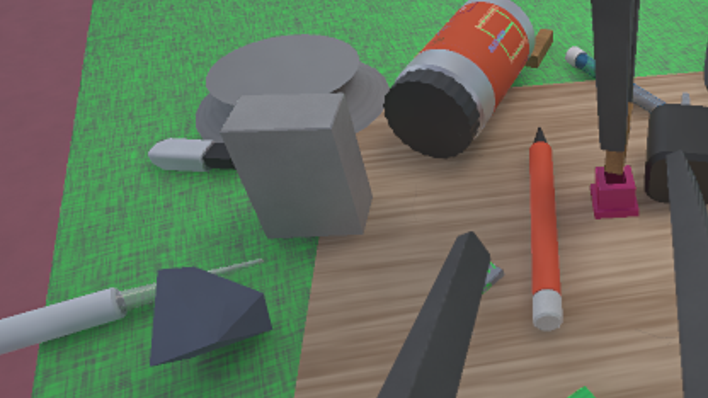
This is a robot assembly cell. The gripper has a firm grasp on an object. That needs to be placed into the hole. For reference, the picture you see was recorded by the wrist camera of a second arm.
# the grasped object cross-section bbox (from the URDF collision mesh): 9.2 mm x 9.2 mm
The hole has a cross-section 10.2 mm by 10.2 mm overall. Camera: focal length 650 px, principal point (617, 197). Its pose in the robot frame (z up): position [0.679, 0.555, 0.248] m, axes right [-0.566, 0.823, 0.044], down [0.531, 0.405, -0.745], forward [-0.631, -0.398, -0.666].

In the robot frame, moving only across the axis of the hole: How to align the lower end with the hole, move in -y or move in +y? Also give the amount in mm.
+y, 2.2 mm

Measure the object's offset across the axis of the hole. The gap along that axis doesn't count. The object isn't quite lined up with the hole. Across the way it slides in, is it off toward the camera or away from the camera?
away

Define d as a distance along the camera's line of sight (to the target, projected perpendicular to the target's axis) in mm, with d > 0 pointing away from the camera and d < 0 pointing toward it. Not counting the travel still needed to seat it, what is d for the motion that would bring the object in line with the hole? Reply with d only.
-3.1

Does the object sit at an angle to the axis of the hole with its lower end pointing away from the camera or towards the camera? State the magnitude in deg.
Can't tell exactly from this view: probably between 1° towards and 27° away. I'd look again from closer, or from another side.

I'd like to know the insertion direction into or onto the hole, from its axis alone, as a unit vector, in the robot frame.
[0.00, 0.00, -1.00]

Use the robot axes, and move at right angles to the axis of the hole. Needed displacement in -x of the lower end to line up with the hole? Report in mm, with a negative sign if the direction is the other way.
-2.3

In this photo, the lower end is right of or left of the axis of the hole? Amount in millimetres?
left, 0.6 mm

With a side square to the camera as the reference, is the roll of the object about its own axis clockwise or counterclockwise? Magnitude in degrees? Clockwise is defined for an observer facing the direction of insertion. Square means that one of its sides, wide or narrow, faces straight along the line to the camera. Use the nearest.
Hard to tell from this view: somewhere between 13° clockwise and 20° counterclockwise. I'd look again from closer, or from another side.

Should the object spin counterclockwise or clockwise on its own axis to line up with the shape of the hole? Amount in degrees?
Hard to tell from this view: probably between 5° counterclockwise and 39° counterclockwise. I'd look again from closer, or from another side.

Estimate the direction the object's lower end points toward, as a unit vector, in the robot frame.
[-0.02, -0.08, -1.00]
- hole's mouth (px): (615, 177)
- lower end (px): (614, 166)
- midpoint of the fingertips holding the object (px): (615, 140)
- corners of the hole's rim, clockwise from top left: (603, 171), (624, 169), (627, 183), (606, 184)
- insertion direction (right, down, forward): [-0.04, 0.74, 0.67]
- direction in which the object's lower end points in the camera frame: [-0.10, 0.70, 0.71]
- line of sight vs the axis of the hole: 50°
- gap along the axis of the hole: 3.9 mm
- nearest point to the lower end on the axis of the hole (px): (615, 171)
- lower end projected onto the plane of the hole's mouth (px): (614, 173)
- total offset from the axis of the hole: 3.2 mm
